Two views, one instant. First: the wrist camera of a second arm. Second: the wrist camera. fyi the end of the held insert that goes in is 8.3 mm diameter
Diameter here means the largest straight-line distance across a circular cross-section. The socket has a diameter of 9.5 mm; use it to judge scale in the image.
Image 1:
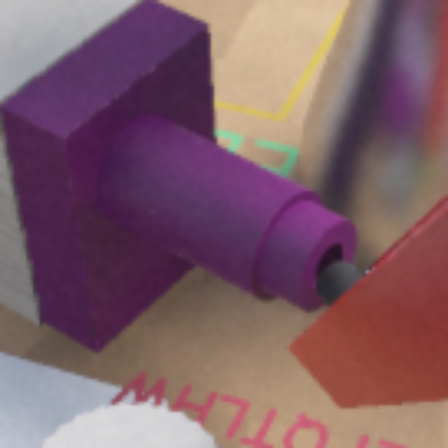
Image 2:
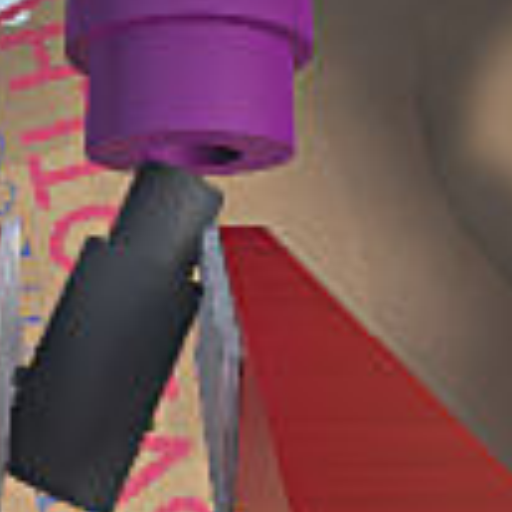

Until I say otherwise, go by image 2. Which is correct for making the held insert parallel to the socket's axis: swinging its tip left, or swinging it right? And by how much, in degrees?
Left, 24.0 deg

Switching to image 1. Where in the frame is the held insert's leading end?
(334, 277)

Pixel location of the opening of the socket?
(328, 266)

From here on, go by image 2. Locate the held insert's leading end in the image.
(183, 178)

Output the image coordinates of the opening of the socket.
(189, 156)

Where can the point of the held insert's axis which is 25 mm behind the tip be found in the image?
(66, 447)

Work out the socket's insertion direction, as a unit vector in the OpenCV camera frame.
[0.00, -0.96, 0.28]

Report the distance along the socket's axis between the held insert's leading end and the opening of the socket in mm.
1.8 mm

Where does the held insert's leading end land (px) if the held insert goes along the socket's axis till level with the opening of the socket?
(183, 159)

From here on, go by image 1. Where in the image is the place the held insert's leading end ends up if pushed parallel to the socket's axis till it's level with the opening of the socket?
(326, 273)
